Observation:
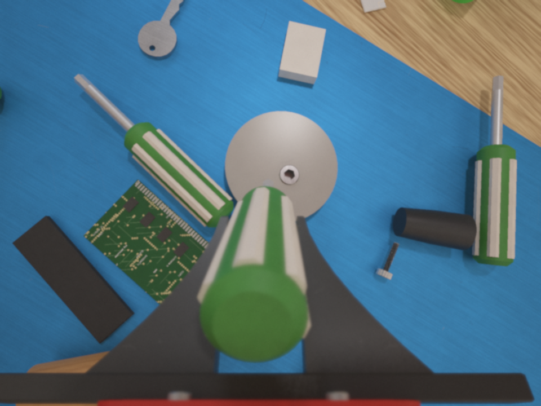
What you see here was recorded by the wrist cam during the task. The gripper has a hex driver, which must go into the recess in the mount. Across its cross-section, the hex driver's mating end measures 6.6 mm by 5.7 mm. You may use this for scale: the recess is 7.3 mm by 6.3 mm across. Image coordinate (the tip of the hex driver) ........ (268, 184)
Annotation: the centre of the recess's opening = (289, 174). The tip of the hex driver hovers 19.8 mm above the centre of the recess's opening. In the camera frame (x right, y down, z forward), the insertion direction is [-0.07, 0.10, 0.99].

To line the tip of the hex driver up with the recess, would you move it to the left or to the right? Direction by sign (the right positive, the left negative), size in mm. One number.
14.3
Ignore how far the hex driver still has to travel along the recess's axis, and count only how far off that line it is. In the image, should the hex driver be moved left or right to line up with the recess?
Right
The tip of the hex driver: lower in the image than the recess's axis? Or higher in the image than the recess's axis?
Lower
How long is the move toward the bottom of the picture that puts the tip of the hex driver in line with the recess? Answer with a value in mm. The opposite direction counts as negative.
-9.3
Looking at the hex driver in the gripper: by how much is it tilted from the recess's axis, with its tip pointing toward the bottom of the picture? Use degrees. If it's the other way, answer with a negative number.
-21
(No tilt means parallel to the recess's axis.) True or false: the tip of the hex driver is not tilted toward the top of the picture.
False
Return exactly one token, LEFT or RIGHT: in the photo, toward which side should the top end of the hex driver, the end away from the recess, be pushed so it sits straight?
RIGHT
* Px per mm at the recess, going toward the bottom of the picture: 1.6
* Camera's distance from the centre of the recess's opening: 20.3 cm
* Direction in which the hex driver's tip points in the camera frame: [0.02, -0.27, 0.96]
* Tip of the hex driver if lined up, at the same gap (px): (293, 168)
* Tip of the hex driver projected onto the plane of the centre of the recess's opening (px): (266, 189)
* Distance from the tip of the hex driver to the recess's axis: 17.0 mm
